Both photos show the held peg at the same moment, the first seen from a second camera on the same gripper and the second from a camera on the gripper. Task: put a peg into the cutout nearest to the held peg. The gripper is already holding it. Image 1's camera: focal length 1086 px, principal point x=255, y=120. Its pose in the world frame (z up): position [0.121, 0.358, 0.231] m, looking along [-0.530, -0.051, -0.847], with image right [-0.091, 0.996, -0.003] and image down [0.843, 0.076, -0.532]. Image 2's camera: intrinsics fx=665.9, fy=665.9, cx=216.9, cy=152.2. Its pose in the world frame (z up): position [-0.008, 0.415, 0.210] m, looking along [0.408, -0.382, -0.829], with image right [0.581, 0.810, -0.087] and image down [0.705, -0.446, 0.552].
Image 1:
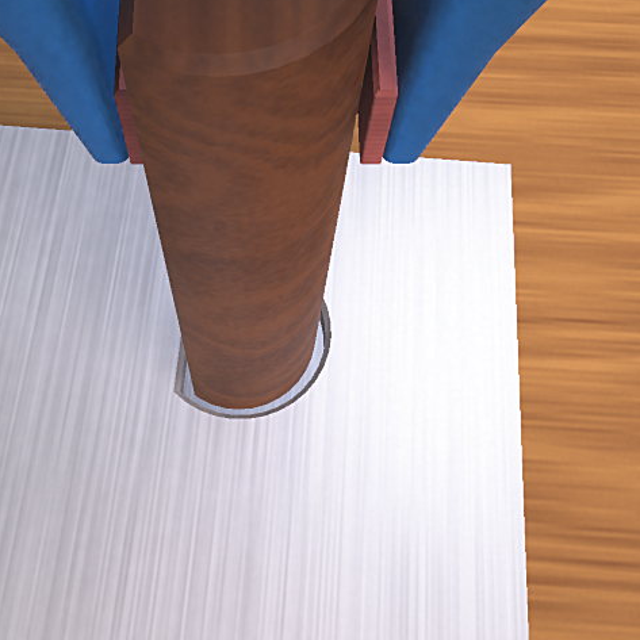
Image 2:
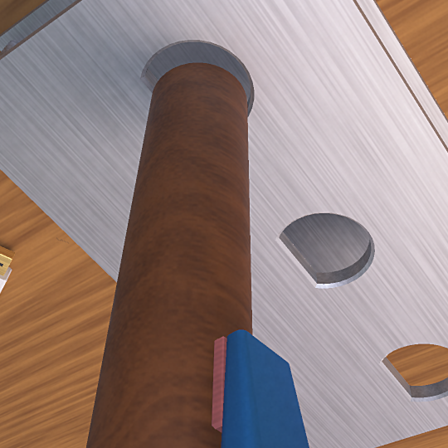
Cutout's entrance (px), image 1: x=240, y=329
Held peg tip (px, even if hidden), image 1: x=239, y=334
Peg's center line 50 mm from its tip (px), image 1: x=234, y=229
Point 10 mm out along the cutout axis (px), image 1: x=239, y=307
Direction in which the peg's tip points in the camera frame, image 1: [0.00, 0.45, 0.89]
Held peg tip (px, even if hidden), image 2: x=199, y=102
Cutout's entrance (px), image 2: x=196, y=93
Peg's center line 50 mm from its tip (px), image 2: x=188, y=231
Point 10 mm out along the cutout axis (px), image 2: x=192, y=111
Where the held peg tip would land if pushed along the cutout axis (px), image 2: x=200, y=98
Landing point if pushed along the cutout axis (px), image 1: x=239, y=339
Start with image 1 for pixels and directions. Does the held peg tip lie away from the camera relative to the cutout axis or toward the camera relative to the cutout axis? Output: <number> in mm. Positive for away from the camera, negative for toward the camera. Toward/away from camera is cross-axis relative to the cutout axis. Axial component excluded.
-2
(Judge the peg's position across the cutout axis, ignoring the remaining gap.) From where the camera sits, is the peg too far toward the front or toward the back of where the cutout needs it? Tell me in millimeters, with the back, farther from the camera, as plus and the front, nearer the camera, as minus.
-2 mm
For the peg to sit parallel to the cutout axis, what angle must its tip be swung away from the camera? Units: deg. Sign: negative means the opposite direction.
-5
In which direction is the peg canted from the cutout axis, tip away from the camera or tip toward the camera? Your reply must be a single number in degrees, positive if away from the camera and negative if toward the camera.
5
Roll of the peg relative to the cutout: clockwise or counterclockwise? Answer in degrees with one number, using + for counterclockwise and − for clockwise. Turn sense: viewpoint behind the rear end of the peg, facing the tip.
5
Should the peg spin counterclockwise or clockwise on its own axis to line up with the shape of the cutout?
Clockwise
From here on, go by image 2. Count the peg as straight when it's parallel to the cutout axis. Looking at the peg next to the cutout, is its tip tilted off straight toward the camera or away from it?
Its tip is tilted off toward the camera.
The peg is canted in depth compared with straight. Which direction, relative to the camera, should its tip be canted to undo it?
Away from the camera
